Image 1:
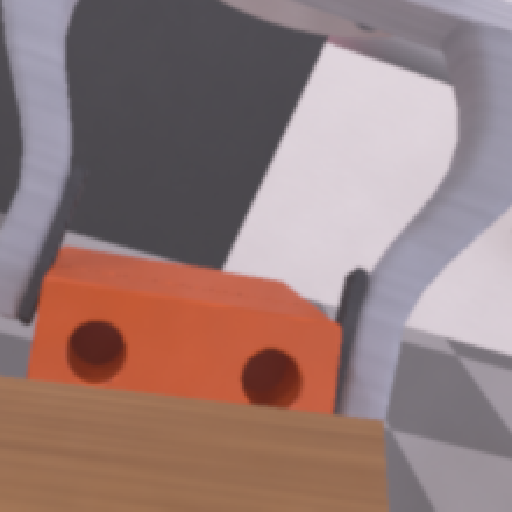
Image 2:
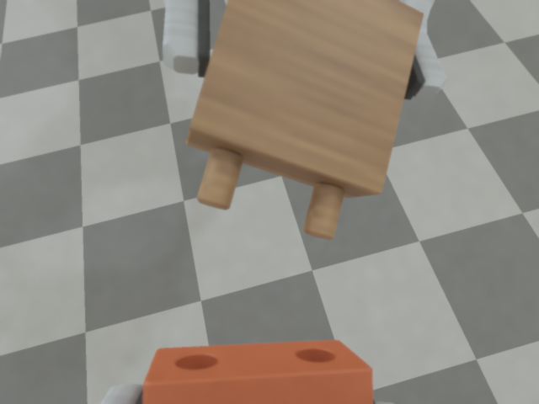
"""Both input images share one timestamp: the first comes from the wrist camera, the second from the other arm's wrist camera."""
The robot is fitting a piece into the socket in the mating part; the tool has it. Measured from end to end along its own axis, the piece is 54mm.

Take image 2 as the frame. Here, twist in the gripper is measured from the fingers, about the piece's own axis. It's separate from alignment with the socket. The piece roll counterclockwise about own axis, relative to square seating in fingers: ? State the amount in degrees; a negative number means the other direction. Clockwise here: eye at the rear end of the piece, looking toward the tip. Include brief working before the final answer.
Across its tip, its midline runs from (196, 201) to (330, 240)
Square in the fingers, that would run from (196, 201) to (332, 240)
So it's rolled about 2° counterclockwise
Answer: +2
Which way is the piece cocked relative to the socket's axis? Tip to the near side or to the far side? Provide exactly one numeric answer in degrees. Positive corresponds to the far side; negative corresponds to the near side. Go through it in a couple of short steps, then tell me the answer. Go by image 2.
If it were straight, the piece would be seen about 91° from end-on
It's seen about 94° from end-on
Its rear end leans 94 - 91 = 3° to the far side, so its tip points to the near side
Answer: -3
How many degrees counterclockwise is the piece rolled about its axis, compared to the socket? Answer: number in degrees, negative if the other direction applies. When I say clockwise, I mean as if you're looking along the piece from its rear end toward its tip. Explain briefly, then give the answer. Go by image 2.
Across its tip, its midline runs from (196, 201) to (330, 240)
Matched to the socket, that would run from (196, 202) to (333, 240)
So it's rolled about 6° counterclockwise
Answer: +6
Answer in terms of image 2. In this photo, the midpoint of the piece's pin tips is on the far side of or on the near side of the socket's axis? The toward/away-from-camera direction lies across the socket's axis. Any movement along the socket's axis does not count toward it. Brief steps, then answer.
Image 2: tip at (267, 222), socket at (258, 357)
Image 1: tip at (180, 441), socket at (183, 366)
Let g be the gap along the axis, d the offset away from image 2's camera, and s the offset to the right in image 2
s ≈ 1.5 mm
In image 2 it looks 25.9 mm out along the axis: 0.94 g + 0.34 d = 25.9
In image 1 it looks 6.7 mm out along the axis: 0.22 g + 0.78 d - 0.58 s = 6.7
Solving: g = 26.8 mm, d = 2.2 mm
Answer: Far side
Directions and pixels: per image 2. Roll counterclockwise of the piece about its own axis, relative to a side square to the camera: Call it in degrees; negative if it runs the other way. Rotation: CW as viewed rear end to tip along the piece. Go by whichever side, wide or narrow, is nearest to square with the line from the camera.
+15
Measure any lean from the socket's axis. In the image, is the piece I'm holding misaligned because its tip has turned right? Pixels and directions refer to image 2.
No
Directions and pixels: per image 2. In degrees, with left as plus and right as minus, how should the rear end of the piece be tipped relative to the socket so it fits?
+14°
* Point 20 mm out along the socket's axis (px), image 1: (196, 406)
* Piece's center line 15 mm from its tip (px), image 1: (149, 483)
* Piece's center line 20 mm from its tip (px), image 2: (291, 132)
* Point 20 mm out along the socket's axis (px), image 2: (259, 254)
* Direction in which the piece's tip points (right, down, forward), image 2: [-0.26, 0.96, -0.11]
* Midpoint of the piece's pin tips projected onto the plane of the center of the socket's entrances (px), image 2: (265, 353)
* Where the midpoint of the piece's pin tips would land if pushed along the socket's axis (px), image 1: (167, 381)
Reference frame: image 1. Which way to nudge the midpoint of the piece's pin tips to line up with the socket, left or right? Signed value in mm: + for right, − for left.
+2.2
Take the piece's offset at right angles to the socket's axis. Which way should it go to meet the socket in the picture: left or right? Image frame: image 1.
Right
